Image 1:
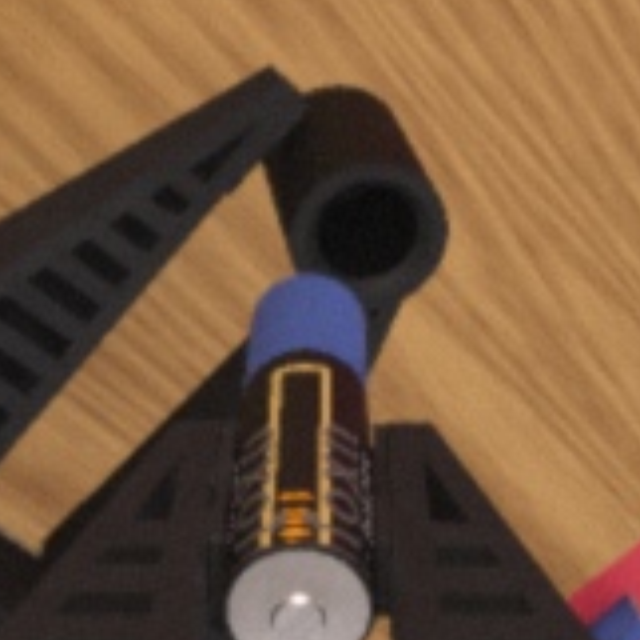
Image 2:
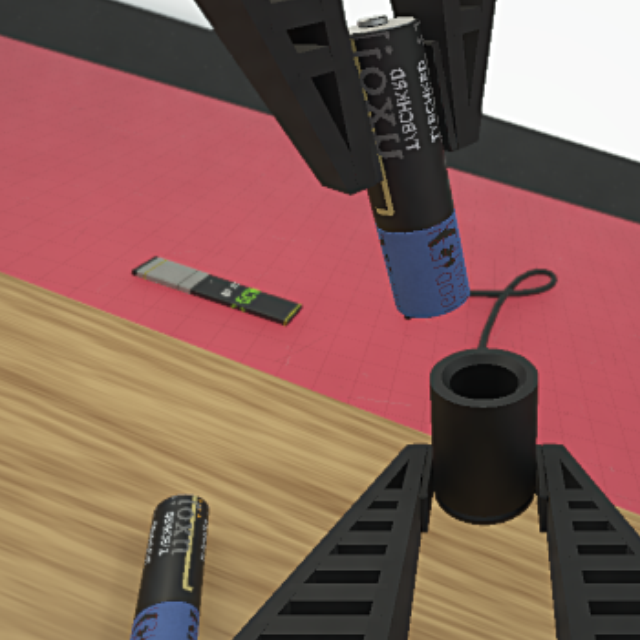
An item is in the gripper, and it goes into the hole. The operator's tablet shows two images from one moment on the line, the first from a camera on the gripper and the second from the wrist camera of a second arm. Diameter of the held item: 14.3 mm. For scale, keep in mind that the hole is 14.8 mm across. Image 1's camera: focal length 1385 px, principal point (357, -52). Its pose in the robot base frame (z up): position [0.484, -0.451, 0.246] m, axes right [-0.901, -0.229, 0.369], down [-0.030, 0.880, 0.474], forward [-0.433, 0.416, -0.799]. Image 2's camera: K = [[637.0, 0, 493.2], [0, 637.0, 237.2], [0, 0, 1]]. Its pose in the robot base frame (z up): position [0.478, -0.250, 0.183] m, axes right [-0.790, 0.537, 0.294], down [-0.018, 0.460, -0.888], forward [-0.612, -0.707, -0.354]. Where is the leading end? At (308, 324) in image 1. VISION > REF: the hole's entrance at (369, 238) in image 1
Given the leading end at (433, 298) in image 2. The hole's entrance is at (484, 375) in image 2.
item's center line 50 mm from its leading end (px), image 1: (298, 611)
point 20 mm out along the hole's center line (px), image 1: (401, 312)
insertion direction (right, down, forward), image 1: [-0.19, -0.28, 0.94]
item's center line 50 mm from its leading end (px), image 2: (373, 25)
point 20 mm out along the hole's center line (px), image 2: (483, 289)
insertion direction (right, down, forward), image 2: [0.00, 0.94, 0.34]
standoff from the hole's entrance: 22 mm
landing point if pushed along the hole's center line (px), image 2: (436, 397)
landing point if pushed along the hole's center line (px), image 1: (283, 241)
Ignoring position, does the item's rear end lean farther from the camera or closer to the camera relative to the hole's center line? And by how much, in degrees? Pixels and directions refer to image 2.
closer, 6°
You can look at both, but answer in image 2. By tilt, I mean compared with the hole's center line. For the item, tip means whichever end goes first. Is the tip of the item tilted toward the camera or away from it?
away
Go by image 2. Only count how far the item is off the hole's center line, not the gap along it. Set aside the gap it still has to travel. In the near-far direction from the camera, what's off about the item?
It's too near the camera.
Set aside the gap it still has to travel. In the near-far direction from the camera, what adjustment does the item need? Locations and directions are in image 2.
Move it farther from the camera.
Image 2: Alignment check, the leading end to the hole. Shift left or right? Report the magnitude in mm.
right, 10 mm
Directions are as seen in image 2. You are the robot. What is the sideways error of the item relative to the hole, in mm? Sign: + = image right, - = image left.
-10 mm
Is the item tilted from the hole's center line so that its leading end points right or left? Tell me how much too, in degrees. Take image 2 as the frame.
right, 9°
